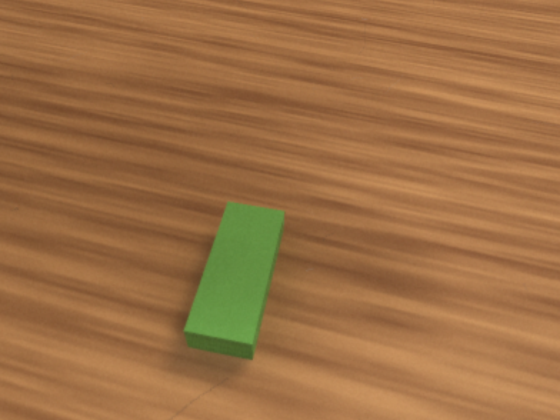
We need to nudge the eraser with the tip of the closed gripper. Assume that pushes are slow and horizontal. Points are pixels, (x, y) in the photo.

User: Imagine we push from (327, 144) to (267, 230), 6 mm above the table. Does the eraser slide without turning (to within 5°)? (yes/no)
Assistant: yes
